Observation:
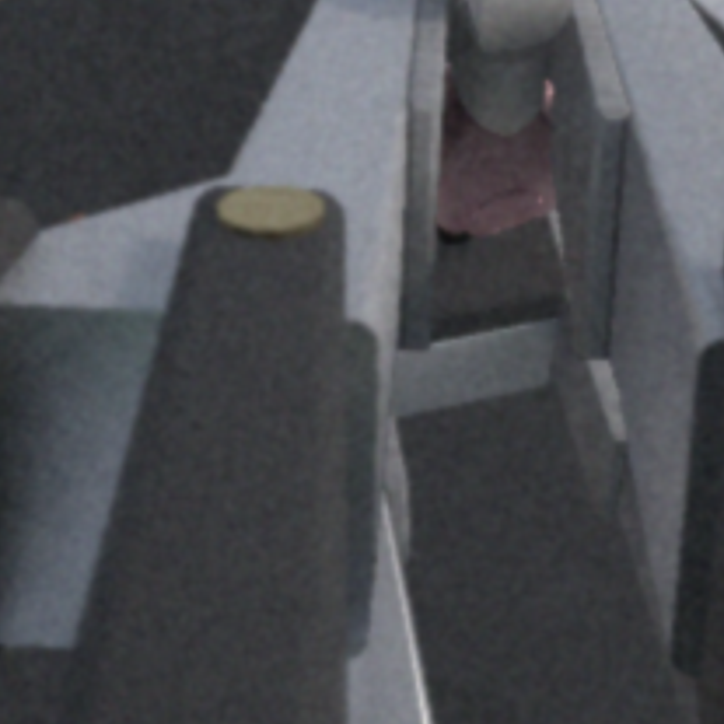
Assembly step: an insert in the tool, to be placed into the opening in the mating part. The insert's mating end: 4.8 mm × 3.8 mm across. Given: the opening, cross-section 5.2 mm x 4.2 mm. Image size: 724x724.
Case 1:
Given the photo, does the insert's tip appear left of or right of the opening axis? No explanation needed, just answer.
Right
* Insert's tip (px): (482, 214)
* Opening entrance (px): (453, 220)
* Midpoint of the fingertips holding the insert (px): (499, 55)
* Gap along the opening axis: 2 mm
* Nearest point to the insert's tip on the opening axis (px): (454, 210)
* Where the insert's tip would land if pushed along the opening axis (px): (481, 224)
